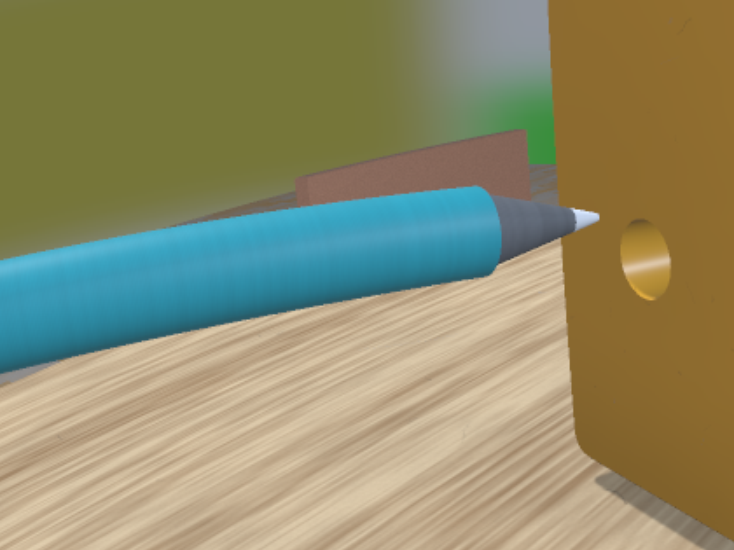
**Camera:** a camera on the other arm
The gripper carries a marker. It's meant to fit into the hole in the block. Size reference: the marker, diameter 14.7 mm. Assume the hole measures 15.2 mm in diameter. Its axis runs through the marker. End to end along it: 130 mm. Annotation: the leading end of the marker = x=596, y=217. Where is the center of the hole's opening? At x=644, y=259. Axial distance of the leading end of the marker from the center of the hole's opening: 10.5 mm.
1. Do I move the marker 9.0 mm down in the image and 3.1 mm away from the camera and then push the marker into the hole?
Not yet. Swing the marker's back end 3° down in the image and 2° away from the camera, pivoting on its leading end. Then make that move, and guide it straight in.
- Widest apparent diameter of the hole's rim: 82 px
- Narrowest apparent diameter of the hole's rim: 48 px
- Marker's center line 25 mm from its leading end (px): x=468, y=233
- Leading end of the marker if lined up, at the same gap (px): x=597, y=269
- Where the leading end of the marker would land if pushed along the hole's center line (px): x=645, y=209
